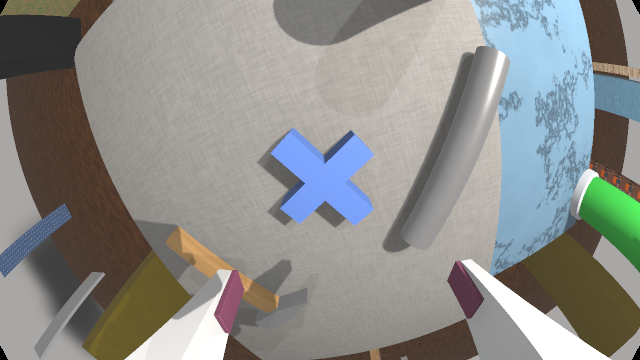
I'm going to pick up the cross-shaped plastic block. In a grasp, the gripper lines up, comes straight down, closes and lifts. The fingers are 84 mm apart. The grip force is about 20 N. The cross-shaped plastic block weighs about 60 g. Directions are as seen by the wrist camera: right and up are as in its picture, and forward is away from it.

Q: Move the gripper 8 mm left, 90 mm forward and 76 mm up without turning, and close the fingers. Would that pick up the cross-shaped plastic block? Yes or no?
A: No

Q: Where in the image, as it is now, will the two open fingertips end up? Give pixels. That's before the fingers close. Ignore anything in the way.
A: (270, 131) and (379, 129)
